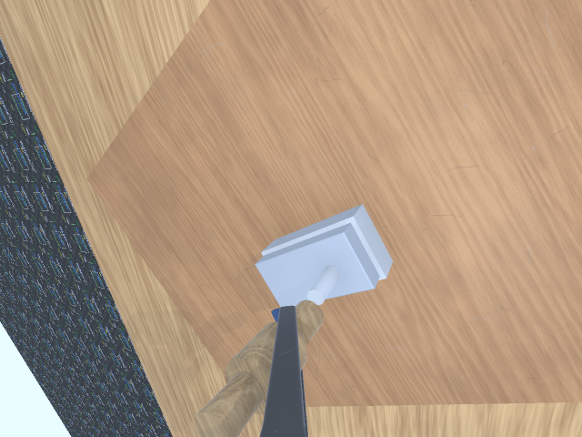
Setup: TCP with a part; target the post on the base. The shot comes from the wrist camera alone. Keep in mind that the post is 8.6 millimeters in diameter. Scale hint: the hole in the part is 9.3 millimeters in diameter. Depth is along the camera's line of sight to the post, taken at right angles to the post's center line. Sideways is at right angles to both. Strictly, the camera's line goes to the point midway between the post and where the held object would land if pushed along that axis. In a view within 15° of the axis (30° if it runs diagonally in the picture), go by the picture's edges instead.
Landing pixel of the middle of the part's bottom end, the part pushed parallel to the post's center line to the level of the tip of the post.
[319, 298]

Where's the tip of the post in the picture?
[315, 297]

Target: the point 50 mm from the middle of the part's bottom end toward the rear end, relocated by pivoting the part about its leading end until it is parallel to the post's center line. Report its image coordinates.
[245, 415]

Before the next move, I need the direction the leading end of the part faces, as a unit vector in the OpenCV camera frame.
[0.48, -0.26, 0.84]

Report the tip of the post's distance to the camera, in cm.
15.1 cm

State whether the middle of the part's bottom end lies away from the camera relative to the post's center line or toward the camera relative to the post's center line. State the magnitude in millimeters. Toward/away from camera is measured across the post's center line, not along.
Toward, 1.3 mm

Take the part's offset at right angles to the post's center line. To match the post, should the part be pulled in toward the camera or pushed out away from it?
Pushed out

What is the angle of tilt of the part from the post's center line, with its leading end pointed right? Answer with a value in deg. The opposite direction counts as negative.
5

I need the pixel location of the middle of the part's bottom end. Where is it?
[310, 313]

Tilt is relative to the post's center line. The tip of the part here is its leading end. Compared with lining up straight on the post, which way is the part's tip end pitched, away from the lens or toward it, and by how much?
Away from the lens, 6°

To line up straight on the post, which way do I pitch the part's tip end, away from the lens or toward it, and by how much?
Toward the lens, 6°

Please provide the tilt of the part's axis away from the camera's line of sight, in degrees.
42°

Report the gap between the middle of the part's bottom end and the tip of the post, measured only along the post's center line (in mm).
11.5 mm

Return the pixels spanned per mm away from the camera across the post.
1.5

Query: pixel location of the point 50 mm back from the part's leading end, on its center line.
[240, 398]
